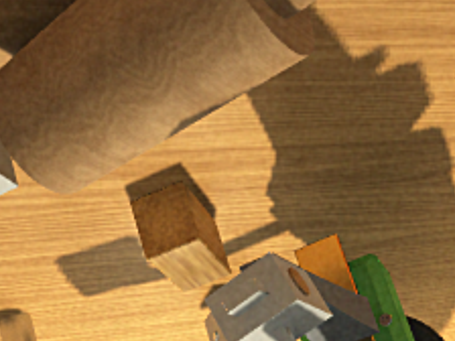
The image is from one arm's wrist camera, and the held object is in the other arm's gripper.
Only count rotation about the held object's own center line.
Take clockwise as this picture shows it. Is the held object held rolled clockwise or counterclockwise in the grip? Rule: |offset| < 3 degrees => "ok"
Counterclockwise
